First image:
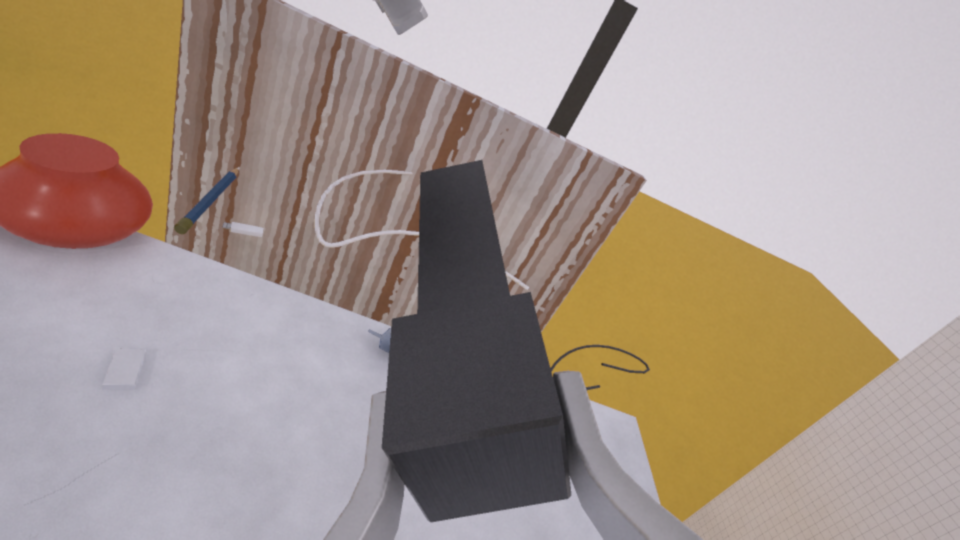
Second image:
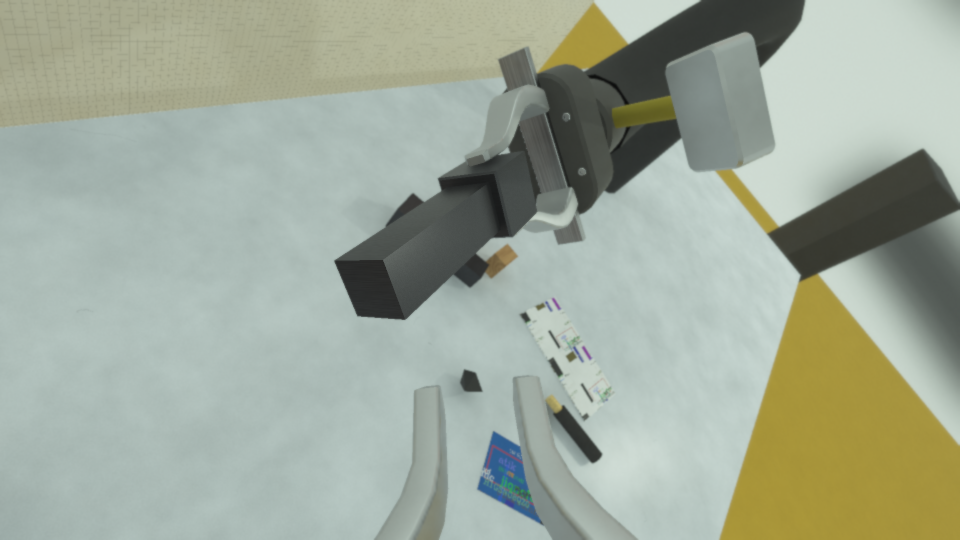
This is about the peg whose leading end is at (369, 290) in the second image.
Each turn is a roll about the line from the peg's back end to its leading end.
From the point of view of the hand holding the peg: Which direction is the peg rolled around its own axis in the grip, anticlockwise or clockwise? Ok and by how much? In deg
anticlockwise, 7 deg
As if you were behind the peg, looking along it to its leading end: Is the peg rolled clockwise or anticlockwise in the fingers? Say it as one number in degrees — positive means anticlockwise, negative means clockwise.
7
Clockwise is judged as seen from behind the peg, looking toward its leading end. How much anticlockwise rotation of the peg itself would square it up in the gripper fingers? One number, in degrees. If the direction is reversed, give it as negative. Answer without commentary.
-7
